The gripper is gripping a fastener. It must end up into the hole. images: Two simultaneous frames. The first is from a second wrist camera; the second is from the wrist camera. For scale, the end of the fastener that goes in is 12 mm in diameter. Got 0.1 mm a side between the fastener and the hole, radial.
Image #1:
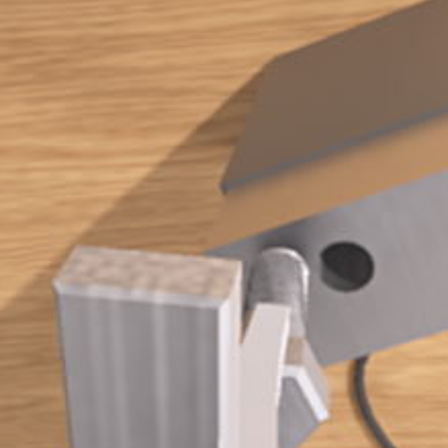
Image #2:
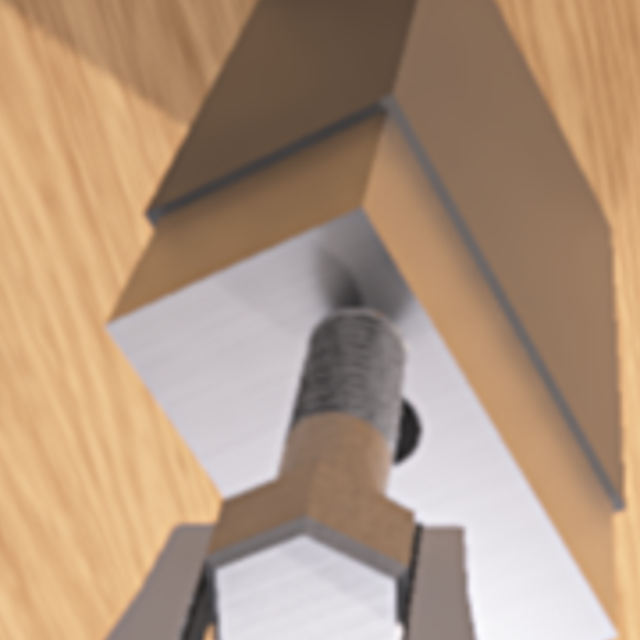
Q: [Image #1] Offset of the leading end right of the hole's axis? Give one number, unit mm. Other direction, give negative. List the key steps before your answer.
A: Leading end at [279, 272], hole at [345, 267]
Gap along the axis ≈ 3.9 mm
Pushed straight in, it lands at [281, 263]
Its miss has a component of 63.5 px left
Scale that way ≈ 4.86 px/mm
Offset = 63.5 / 4.86 = 13.1 mm
=> -13.1
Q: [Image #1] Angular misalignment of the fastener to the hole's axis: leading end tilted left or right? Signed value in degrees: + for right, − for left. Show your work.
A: Leading end at [279, 272]
10 mm back along its center line: [276, 298]
If it were straight, that would be at [272, 298]
The difference has a component of 3.2 px right
At about 5.18 px/mm, that's 3.2 / 5.18 = 0.6 mm
Its rear end leans asin(0.6 / 10) = 3° that way, so its leading end points left
=> -3
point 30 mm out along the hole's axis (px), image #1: [334, 349]
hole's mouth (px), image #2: [372, 428]
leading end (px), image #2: [358, 349]
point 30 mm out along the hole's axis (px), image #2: [343, 577]
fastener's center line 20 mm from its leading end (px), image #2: [338, 451]
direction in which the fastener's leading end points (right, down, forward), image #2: [0.03, -0.57, 0.82]
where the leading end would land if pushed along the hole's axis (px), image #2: [362, 333]
